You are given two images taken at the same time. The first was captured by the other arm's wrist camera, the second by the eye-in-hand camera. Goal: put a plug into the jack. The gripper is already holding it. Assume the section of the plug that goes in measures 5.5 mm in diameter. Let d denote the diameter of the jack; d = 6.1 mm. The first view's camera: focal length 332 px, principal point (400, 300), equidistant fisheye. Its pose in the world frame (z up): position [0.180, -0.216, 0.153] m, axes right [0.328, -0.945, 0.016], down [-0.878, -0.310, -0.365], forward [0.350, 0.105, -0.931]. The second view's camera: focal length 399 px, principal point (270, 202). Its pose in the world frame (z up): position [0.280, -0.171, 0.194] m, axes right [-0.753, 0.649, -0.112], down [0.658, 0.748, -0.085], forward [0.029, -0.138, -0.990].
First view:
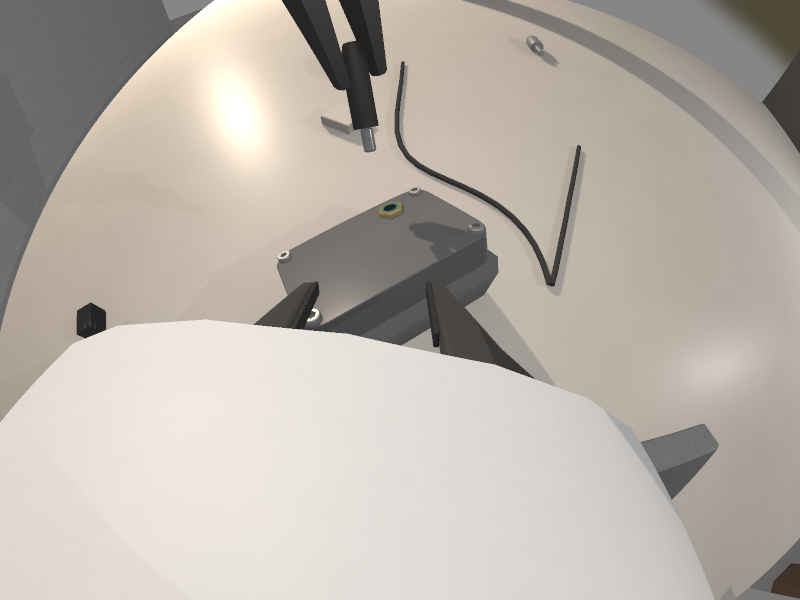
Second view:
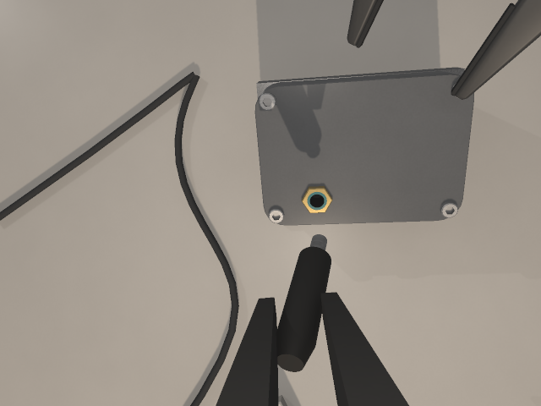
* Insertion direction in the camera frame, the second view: [0.09, -0.38, 0.92]
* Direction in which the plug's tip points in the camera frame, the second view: [0.25, -0.55, 0.80]
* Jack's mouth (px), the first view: (390, 207)
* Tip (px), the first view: (370, 151)
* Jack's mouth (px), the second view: (317, 201)
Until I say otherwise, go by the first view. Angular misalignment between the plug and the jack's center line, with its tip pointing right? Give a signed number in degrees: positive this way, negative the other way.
-6
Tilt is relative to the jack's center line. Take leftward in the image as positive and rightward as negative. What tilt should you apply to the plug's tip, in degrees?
-6°
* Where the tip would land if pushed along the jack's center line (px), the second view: (318, 207)
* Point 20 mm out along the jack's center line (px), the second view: (318, 221)
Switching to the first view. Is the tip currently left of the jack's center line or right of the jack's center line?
Left
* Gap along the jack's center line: 29 mm
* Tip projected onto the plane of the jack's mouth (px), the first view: (386, 205)
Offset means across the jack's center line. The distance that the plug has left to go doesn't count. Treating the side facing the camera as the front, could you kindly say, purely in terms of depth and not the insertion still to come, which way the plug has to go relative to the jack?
Toward the front
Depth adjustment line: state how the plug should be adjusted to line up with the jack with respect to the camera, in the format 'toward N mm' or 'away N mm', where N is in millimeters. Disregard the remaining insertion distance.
toward 3 mm
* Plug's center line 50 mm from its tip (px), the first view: (350, 45)
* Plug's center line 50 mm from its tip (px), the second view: (290, 360)
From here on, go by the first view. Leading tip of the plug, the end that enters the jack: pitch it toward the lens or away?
Away
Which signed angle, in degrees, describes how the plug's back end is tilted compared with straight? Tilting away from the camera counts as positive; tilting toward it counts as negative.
+14°
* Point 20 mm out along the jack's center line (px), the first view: (379, 169)
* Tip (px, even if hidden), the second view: (319, 238)
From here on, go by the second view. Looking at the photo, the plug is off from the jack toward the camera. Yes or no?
No
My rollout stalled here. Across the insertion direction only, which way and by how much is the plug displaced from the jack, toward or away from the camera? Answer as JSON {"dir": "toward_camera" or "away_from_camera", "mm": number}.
{"dir": "away_from_camera", "mm": 3}
